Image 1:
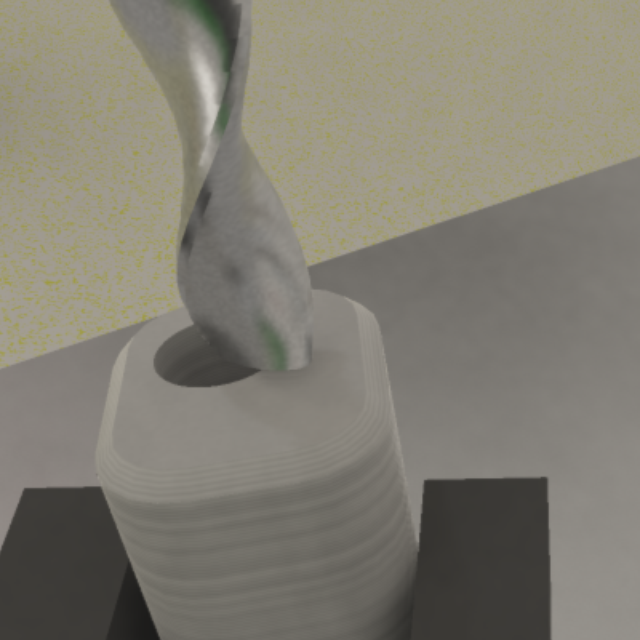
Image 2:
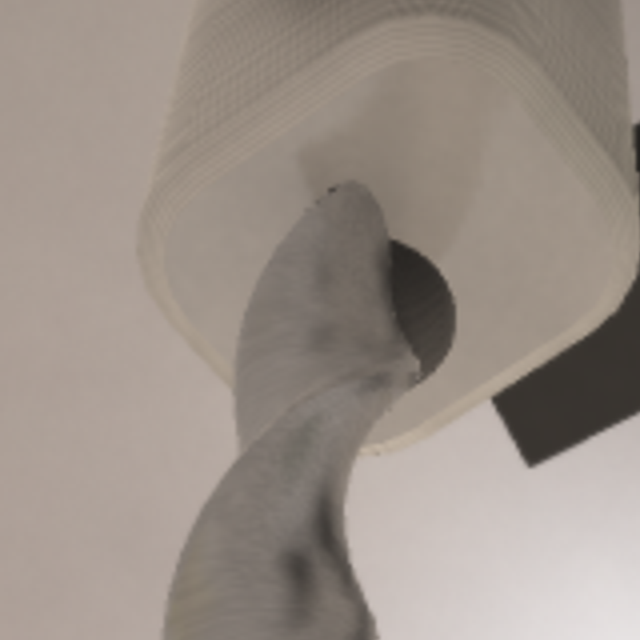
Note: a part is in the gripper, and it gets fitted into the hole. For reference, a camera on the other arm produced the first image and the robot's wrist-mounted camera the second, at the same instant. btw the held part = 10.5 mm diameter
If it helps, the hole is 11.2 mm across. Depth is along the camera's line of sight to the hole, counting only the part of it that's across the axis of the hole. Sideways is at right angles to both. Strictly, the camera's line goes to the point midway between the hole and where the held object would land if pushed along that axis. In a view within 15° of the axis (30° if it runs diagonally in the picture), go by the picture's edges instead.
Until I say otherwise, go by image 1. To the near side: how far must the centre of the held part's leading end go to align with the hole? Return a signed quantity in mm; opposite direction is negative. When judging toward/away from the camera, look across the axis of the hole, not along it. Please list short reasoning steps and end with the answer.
Image 1: leading end at (260, 352), hole at (219, 350)
Image 2: leading end at (351, 259), hole at (364, 317)
Let g be the gap along the axis, d the offset away from image 1's camera, and s the offset to the right in image 1
s ≈ 3.3 mm
In image 1 it looks -1.1 mm out along the axis: 0.85 g + 0.52 d - 0.01 s = -1.1
In image 2 it looks -1.1 mm across the axis (right is positive): -0.61 d - 0.79 s = -1.1
Solving: g = 0.3 mm, d = -2.5 mm
Answer: -2.5
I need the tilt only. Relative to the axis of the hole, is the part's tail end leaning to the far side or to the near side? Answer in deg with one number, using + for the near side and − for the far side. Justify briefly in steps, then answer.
If it were straight, the part would be seen about 58° from end-on
It's seen about 61° from end-on
Its tail end leans 61 - 58 = 3° to the far side, so its leading end points to the near side
Answer: -3
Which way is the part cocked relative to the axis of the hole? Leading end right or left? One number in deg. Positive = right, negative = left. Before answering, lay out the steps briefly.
Leading end at (260, 352)
20 mm back along its center line: (210, 129)
If it were straight, that would be at (205, 135)
The difference has a component of 6.1 px right
At about 13.57 px/mm, that's 6.1 / 13.57 = 0.4 mm
Its tail end leans asin(0.4 / 20) = 1° that way, so its leading end points left
Answer: -1
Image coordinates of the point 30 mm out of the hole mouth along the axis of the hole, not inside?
(123, 4)
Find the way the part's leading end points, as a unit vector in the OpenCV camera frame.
[0.04, 0.84, 0.54]
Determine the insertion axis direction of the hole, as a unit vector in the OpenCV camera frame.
[0.04, 0.81, 0.59]
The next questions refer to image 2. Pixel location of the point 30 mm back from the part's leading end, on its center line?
(293, 529)
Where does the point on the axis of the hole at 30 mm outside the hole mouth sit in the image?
(341, 580)
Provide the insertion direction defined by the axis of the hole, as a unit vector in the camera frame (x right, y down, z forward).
[-0.09, -0.58, 0.81]
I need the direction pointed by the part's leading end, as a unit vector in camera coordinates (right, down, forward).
[-0.04, -0.60, 0.80]
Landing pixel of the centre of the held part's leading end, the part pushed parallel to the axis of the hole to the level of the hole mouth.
(352, 256)
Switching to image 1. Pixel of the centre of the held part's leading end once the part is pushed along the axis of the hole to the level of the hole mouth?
(261, 355)
